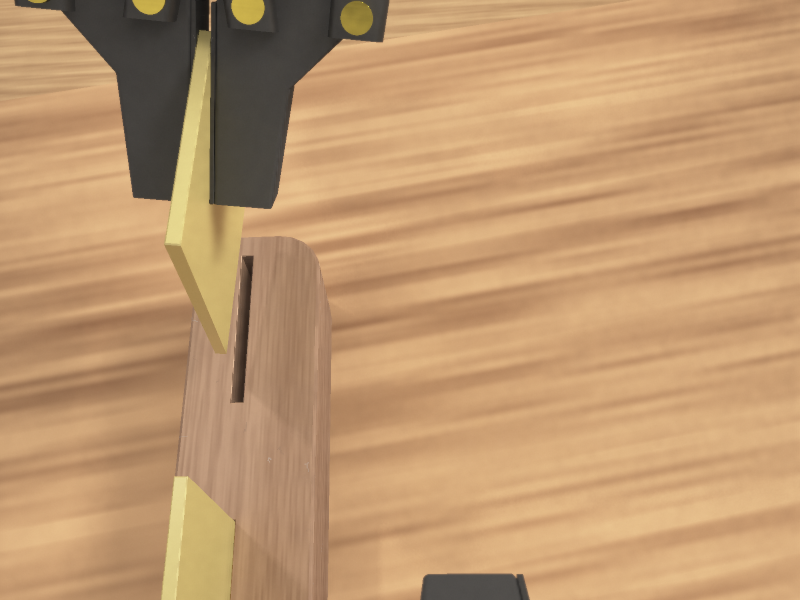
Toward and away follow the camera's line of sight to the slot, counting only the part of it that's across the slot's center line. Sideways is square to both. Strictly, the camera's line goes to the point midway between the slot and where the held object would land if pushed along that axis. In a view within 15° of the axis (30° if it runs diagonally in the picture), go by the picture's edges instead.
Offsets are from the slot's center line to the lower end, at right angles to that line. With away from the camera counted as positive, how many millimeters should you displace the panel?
-6 mm

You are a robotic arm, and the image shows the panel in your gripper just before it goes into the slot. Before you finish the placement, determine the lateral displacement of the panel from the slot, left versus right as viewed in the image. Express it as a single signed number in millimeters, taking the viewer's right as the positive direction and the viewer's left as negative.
+2 mm

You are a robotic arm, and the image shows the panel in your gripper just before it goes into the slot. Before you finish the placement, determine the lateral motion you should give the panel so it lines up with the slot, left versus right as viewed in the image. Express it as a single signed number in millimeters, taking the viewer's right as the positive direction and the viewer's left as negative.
-2 mm

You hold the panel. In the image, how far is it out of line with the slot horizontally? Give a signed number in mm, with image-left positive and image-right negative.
-2 mm

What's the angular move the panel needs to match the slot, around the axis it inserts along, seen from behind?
4 degrees counterclockwise

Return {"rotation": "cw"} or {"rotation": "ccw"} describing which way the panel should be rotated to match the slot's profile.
{"rotation": "ccw"}

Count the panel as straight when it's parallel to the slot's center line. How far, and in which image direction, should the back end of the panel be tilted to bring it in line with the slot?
3° to the left

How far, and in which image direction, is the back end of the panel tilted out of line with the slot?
3° to the right

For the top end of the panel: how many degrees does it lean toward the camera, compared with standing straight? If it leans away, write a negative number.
+10°

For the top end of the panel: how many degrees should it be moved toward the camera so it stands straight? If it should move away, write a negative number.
-10°

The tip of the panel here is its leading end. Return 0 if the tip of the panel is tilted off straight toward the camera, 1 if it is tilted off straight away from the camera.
1
